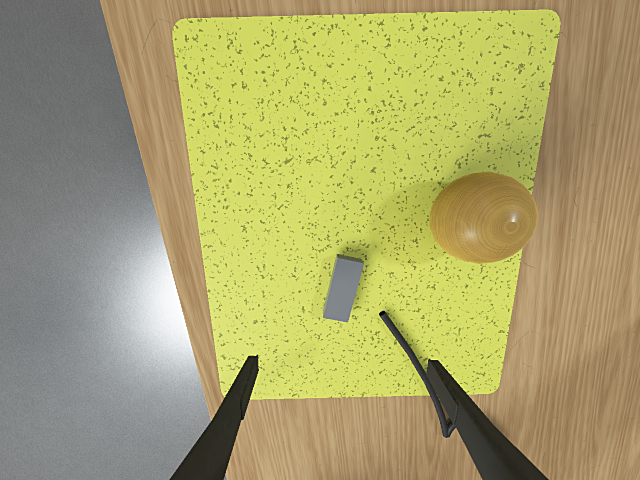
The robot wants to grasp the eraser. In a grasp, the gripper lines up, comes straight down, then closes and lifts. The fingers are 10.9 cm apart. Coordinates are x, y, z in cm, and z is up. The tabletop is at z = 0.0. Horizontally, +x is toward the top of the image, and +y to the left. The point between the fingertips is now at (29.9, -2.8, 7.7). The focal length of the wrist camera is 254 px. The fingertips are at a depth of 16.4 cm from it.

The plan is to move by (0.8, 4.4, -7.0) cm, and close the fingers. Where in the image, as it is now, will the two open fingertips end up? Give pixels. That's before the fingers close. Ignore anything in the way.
(226, 300) and (347, 303)

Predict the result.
A finger hits the eraser on the way in.
